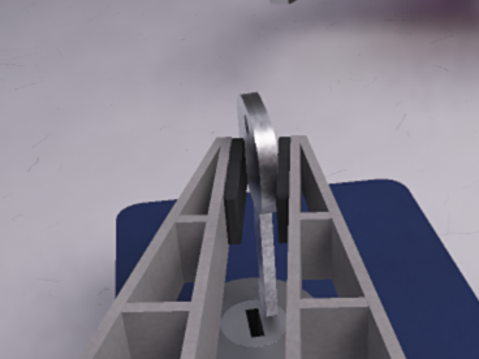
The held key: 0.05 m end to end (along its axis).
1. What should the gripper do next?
Swing the held key's tail end 3 degrees to the right and 3 degrees further from the camera, pivoting on its tip. Twist it 3 degrees clockwise, as seen from its tail end. Move the held key 2.9 mm to the left and 2.3 mm nearer to the camera. Then slide it straight in.

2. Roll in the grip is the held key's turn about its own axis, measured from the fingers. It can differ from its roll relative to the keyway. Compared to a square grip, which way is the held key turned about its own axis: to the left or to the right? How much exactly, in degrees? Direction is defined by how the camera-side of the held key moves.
Right, 15 degrees

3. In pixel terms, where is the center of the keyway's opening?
(254, 322)

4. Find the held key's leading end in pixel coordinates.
(268, 312)

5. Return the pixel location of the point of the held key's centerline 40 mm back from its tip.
(257, 151)

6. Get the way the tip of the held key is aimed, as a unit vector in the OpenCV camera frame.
[0.02, 0.85, 0.52]

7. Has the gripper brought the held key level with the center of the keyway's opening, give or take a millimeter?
Yes

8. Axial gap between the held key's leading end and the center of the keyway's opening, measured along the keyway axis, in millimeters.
0.5 mm

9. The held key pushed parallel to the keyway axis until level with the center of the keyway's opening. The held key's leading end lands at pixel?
(268, 314)

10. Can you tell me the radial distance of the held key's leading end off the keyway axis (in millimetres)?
3.7 mm
